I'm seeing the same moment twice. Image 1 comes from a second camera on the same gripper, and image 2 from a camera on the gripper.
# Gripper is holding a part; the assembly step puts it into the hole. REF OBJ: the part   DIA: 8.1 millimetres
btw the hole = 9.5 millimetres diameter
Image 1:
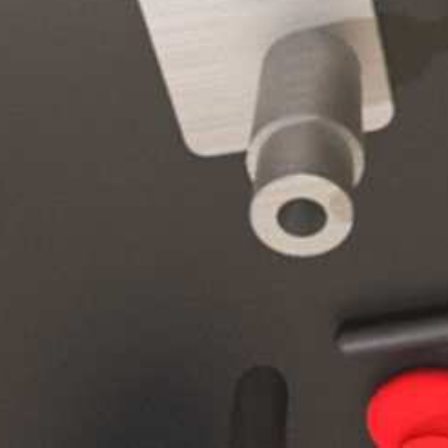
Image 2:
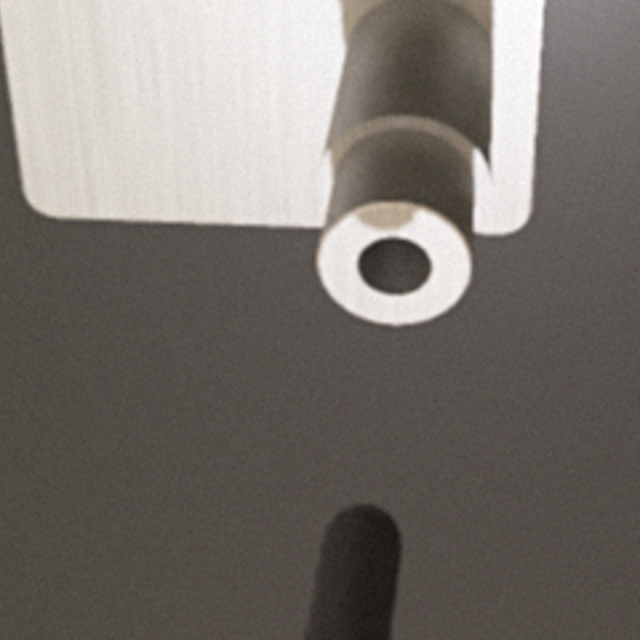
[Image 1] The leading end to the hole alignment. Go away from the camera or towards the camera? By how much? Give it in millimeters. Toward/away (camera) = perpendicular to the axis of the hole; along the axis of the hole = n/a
towards, 1.1 mm

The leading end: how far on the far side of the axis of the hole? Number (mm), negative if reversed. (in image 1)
1.1
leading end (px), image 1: [262, 372]
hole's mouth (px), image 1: [301, 217]
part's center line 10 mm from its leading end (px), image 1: [258, 430]
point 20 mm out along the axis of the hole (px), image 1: [296, 302]
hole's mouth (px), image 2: [394, 266]
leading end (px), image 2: [366, 514]
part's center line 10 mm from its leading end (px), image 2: [353, 599]
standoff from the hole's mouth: 32.9 mm
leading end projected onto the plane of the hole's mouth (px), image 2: [393, 295]
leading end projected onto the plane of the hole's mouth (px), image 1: [277, 221]
